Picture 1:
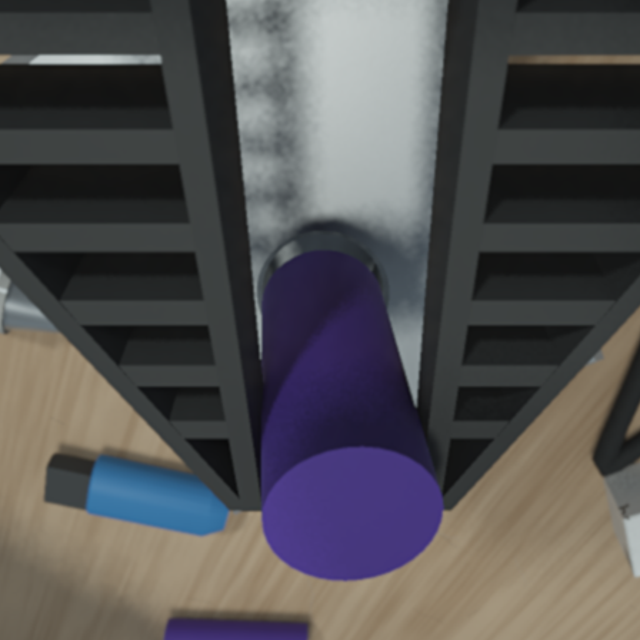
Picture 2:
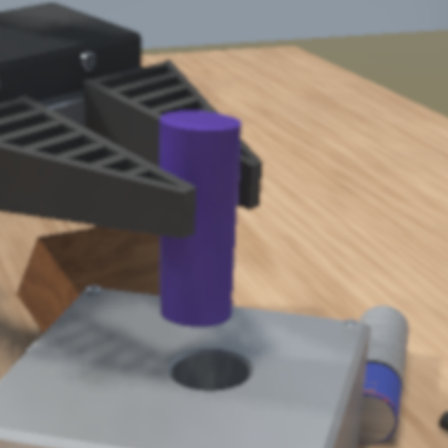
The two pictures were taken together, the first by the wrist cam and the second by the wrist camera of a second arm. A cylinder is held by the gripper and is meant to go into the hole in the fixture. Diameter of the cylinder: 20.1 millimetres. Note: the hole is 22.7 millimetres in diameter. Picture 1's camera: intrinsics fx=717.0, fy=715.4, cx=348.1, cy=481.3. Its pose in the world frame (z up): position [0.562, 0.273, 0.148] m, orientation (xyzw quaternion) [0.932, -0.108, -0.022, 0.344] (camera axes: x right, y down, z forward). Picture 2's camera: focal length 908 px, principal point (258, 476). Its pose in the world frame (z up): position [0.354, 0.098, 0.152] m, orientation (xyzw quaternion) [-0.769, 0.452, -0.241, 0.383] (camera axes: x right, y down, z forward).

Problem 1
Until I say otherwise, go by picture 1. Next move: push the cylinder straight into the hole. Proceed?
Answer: No. Swing the cylinder's tail end 4° left, pivoting on its leading end. Move the cylinder 5 mm farther from the camera. Then slide it straight in.
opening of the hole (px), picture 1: (323, 296)
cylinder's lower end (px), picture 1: (322, 309)
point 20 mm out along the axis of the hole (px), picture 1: (323, 350)
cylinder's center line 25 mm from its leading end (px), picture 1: (334, 392)
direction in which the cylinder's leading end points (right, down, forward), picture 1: [-0.09, -0.64, 0.76]
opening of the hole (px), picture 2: (210, 369)
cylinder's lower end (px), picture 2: (196, 312)
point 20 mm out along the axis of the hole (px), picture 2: (210, 304)
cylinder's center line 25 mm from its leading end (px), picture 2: (198, 223)
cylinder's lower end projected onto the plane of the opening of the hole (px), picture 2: (196, 362)
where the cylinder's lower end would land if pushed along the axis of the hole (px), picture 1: (322, 268)
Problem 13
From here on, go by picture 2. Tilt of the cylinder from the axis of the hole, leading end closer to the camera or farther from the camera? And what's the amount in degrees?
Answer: 3° closer
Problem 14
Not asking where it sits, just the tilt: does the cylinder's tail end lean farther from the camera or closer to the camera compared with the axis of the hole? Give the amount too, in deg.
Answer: 3° farther
